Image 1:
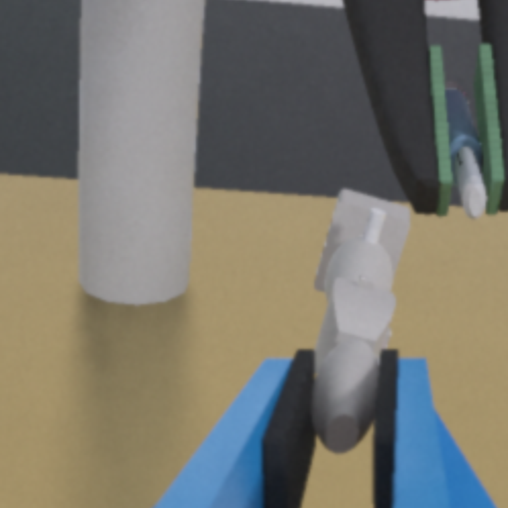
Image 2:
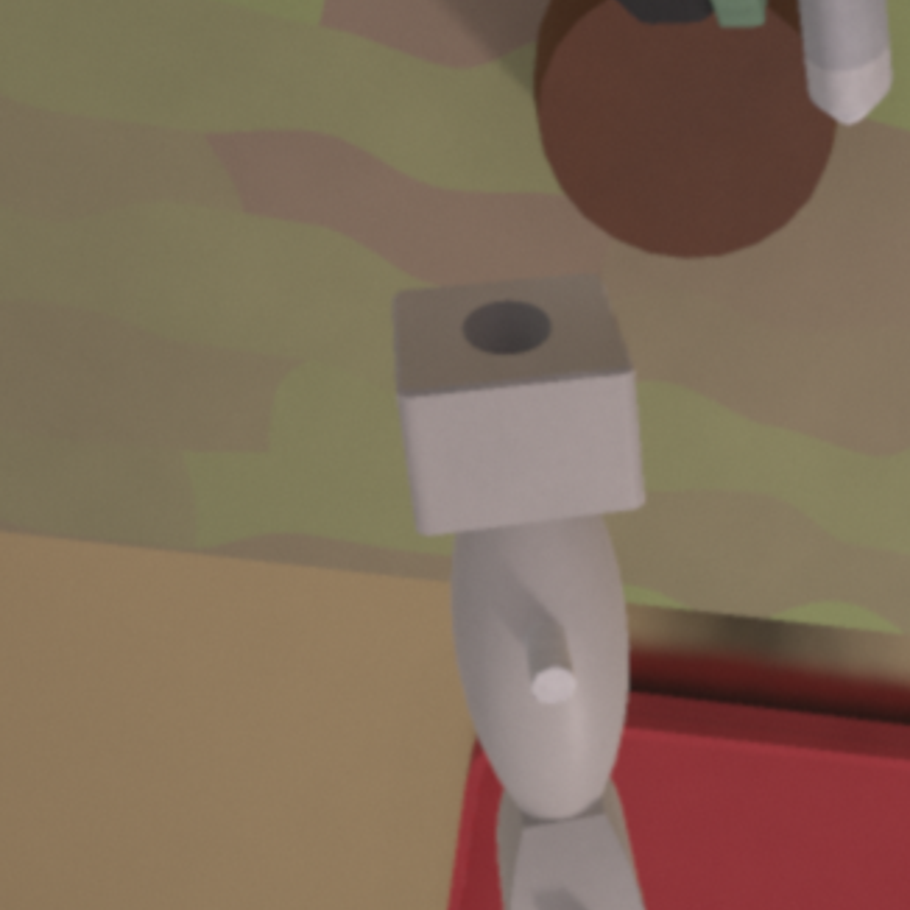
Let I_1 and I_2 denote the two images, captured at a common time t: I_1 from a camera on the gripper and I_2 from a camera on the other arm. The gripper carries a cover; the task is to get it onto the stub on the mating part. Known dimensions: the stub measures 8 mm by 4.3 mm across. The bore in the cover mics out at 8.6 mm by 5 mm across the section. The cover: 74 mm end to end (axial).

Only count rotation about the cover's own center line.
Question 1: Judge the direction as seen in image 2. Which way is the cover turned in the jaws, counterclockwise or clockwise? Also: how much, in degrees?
counterclockwise, 17°
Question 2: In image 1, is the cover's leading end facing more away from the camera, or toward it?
away
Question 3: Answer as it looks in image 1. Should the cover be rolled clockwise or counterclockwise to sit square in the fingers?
counterclockwise
